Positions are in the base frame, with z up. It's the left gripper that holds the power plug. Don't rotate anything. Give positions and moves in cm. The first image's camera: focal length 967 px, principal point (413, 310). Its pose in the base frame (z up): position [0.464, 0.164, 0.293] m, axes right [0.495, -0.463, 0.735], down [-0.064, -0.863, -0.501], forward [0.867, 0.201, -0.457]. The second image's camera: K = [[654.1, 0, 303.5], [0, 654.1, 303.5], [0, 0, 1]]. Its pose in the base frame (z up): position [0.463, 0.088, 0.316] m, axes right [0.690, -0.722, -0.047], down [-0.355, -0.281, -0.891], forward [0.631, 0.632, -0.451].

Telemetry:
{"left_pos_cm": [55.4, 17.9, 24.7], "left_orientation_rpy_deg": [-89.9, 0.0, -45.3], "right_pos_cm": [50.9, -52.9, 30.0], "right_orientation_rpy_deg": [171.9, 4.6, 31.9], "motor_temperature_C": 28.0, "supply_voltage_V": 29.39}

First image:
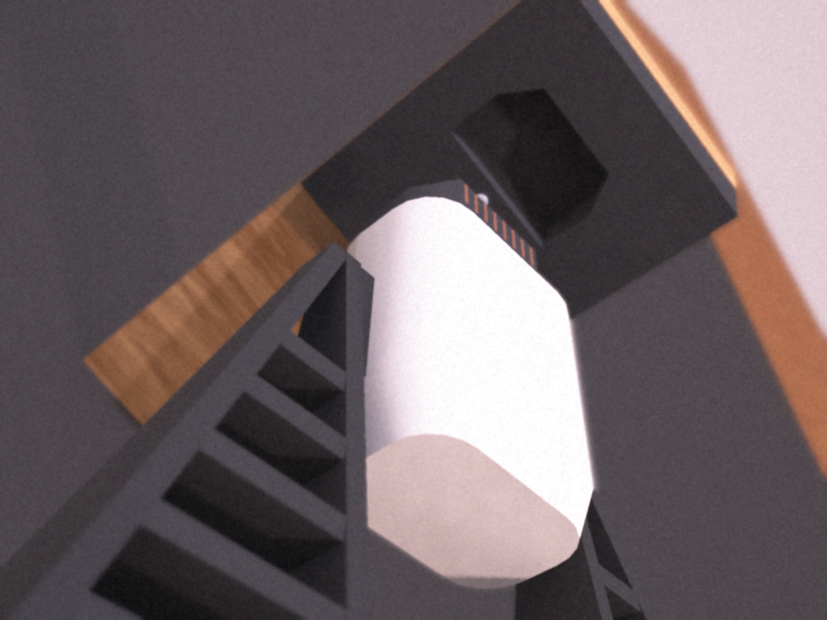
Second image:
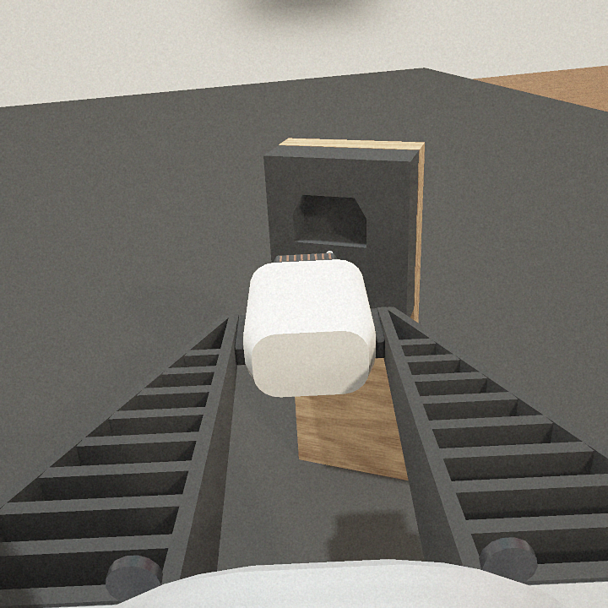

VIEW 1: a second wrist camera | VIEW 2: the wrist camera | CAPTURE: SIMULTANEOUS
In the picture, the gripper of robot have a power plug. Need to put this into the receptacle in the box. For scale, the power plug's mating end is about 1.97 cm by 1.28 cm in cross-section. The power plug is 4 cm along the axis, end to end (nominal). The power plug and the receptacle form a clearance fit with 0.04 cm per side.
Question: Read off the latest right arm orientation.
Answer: [171.9, 4.6, 31.9]

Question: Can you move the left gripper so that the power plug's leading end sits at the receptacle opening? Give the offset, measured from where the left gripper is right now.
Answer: [1.7, 0.8, 0.8]
